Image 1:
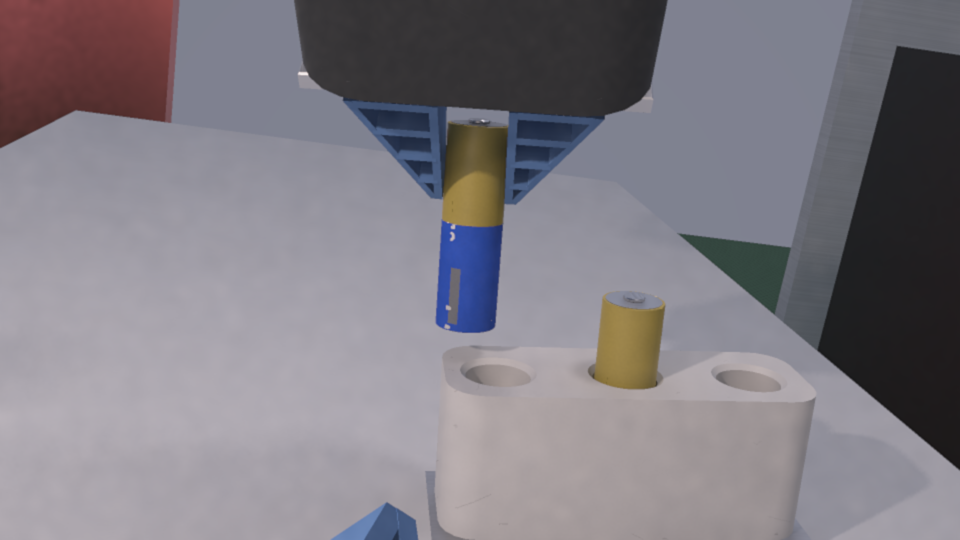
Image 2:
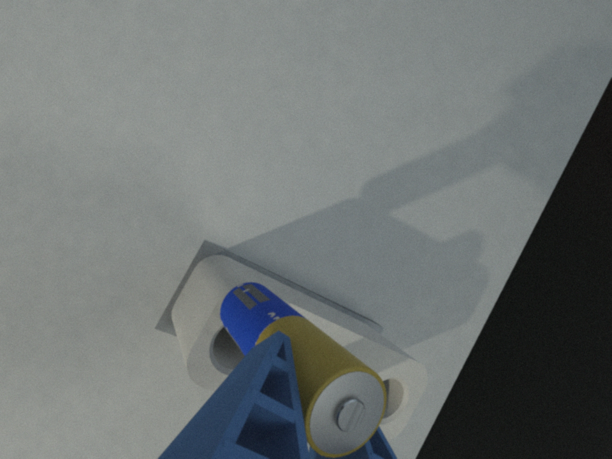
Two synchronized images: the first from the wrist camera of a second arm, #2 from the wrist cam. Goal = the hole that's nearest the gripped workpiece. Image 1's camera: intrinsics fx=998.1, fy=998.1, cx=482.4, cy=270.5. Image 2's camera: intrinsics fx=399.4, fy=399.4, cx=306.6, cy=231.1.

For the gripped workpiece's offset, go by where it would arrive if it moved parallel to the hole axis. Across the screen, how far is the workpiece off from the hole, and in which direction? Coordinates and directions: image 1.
12.4 mm to the left
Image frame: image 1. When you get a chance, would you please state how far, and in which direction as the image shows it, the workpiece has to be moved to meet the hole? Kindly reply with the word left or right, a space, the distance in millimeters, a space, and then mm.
right 12.4 mm
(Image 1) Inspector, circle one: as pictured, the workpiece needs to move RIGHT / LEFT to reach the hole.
Right
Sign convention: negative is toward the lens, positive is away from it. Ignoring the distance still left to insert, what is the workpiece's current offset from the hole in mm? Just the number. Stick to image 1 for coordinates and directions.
15.7
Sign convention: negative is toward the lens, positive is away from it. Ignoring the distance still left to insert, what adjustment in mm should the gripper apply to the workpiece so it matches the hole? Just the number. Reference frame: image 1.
-15.7
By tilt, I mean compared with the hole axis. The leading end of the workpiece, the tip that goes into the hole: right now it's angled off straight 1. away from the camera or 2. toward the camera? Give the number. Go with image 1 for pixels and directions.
2
